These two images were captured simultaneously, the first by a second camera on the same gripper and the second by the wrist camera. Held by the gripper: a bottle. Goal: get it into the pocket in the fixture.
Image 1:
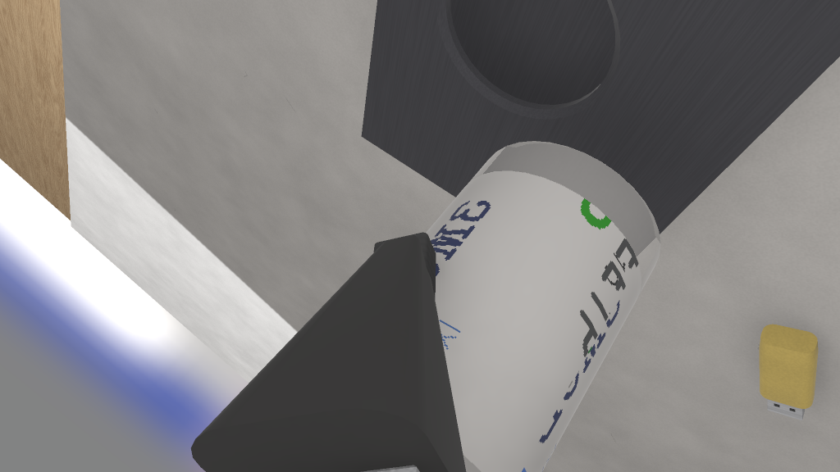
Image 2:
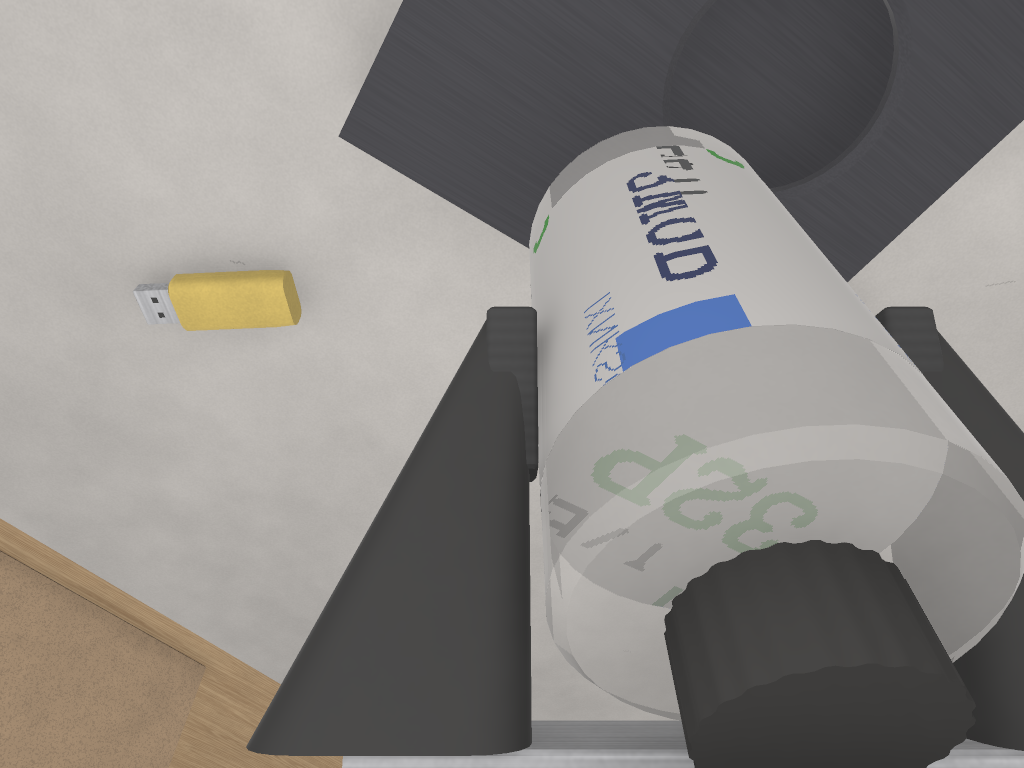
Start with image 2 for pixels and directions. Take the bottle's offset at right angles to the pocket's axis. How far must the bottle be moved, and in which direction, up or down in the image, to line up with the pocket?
21.6 mm up
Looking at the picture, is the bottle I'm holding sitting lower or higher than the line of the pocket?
lower
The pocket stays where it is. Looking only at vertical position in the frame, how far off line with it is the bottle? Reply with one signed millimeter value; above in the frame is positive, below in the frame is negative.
-21.6 mm
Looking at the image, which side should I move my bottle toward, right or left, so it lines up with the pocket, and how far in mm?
Right, 32.3 mm
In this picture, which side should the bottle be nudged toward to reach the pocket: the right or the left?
It should be nudged toward the right.
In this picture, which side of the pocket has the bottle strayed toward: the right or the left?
It has strayed toward the left.
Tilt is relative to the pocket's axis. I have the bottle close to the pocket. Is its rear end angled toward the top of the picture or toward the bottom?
Top
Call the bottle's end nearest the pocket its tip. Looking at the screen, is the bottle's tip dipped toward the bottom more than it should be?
Yes
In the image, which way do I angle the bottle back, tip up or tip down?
Tip up
